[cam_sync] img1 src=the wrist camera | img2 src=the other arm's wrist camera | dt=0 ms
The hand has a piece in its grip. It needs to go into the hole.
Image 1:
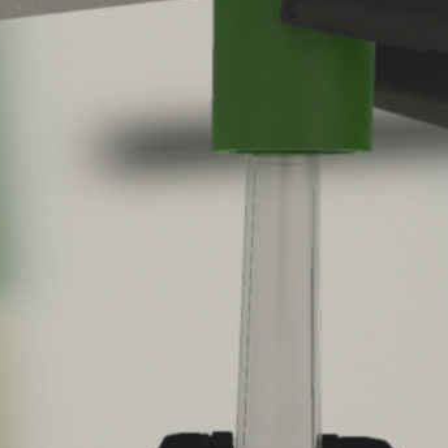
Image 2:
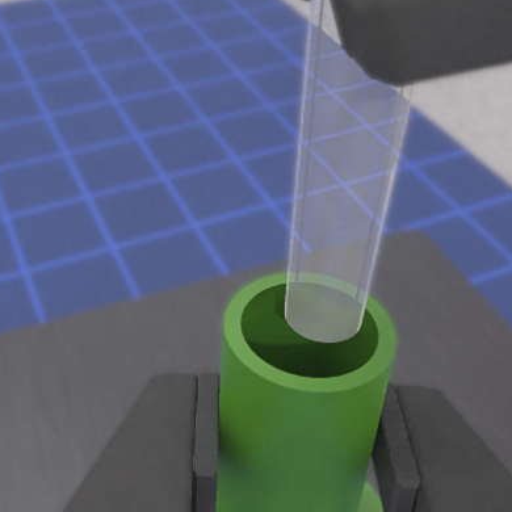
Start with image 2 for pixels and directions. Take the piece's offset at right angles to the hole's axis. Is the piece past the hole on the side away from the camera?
Yes
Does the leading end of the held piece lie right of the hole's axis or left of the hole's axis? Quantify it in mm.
Right, 1 mm
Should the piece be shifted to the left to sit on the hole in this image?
Yes
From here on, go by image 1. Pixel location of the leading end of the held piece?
(283, 156)
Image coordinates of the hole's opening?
(290, 152)
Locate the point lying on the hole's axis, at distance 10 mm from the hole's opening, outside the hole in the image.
(288, 247)
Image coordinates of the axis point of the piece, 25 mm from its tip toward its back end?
(279, 394)
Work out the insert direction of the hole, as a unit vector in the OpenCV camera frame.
[0.01, -1.00, -0.06]
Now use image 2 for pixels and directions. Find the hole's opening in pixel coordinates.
(309, 326)
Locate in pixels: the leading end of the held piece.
(322, 315)
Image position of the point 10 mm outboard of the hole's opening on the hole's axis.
(320, 245)
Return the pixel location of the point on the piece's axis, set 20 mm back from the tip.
(349, 137)
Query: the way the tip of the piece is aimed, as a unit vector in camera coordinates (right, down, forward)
[-0.02, 0.83, 0.56]
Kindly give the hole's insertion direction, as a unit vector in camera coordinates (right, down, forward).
[-0.02, 0.83, 0.56]
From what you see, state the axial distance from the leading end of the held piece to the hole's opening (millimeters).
0 mm
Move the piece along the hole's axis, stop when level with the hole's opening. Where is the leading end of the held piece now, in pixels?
(322, 318)
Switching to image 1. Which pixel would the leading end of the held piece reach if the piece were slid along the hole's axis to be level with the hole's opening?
(283, 151)
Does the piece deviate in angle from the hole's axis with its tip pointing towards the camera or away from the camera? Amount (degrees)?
0.0°
